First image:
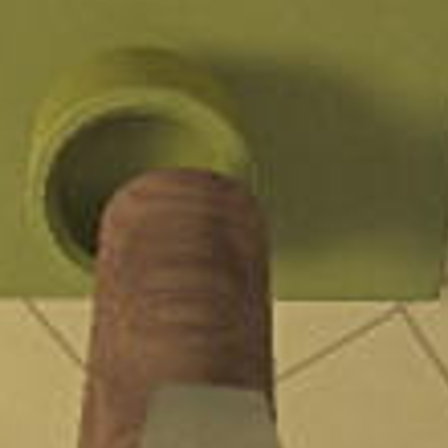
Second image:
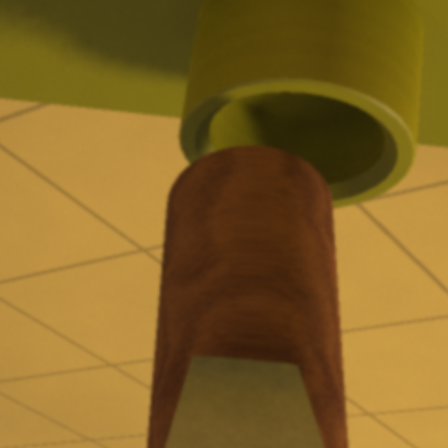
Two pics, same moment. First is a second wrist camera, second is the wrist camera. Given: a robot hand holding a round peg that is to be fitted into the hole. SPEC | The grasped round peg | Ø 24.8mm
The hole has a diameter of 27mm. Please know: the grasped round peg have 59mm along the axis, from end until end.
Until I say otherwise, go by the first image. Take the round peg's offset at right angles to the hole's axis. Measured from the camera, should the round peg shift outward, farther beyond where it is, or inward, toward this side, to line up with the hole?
Inward

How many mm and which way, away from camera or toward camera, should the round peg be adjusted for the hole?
1.4 mm toward the camera.

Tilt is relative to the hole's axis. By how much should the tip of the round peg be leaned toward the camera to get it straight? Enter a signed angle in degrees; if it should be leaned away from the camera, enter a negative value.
-17°

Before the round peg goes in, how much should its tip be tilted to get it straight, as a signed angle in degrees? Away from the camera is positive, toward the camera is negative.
+17°

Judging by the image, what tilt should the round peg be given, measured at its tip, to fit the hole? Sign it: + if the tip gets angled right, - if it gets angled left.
-8°

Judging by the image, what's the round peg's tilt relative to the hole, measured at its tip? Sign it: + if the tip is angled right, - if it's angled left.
8°

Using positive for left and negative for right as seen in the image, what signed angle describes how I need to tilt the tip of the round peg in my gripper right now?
8°

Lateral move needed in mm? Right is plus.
-5.6 mm

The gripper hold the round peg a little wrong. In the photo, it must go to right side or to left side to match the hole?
Left side
